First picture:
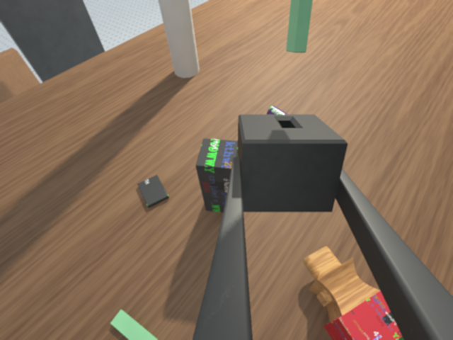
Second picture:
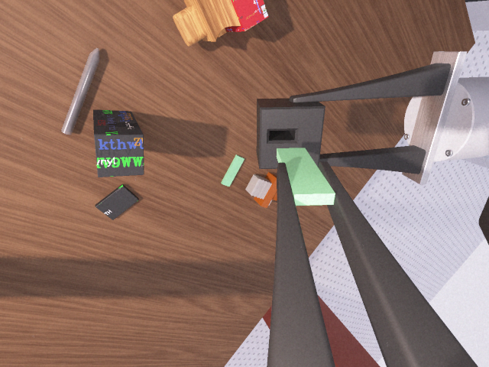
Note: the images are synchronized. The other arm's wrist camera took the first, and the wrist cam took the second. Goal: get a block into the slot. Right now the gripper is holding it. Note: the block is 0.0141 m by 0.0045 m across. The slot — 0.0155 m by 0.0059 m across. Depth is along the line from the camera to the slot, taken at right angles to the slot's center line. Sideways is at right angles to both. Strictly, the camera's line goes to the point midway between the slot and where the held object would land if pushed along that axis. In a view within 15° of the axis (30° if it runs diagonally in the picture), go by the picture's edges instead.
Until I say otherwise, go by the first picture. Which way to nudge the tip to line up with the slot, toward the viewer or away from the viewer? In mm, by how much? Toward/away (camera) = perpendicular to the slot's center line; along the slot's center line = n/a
0.0 mm
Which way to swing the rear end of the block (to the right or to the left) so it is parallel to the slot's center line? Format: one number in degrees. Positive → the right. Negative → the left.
0
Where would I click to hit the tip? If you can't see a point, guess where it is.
[295, 51]
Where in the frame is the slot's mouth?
[287, 121]
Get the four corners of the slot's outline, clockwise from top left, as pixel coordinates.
[277, 116], [290, 116], [298, 126], [284, 126]
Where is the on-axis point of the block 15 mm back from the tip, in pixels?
[300, 6]
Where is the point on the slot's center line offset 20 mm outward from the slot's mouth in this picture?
[292, 73]
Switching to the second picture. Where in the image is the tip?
[290, 152]
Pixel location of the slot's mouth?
[282, 136]
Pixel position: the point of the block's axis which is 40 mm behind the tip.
[308, 188]
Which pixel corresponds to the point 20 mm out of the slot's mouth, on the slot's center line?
[287, 147]
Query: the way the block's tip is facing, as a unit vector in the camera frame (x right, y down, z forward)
[-0.02, -0.44, 0.90]
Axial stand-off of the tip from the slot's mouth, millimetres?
28.1 mm
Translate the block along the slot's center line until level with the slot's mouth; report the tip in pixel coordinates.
[282, 136]
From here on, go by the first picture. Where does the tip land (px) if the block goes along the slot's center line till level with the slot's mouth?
[287, 121]
